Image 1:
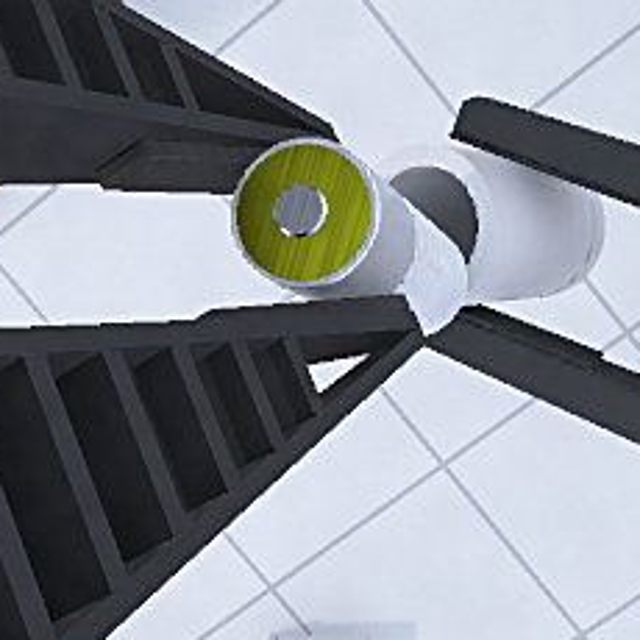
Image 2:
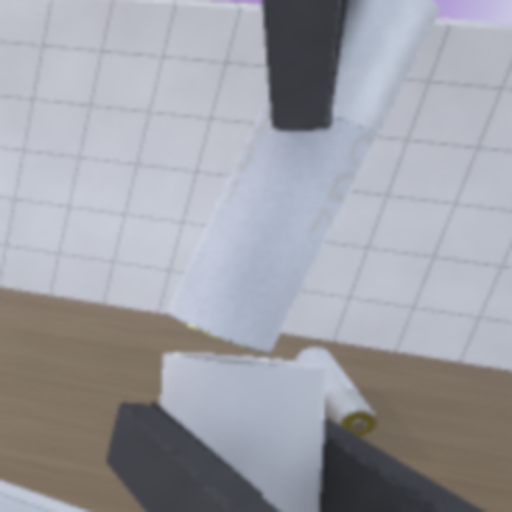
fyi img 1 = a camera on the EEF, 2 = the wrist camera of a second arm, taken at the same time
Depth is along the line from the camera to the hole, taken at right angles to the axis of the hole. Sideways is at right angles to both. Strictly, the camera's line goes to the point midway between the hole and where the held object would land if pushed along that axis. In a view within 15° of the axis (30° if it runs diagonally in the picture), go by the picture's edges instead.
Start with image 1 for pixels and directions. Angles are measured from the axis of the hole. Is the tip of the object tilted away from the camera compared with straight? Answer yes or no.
yes
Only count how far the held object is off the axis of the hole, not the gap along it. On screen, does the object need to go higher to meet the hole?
Yes
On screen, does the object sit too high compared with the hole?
No
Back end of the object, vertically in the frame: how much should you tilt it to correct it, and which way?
9°, down
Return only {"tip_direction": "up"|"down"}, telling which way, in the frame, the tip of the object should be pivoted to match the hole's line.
{"tip_direction": "up"}
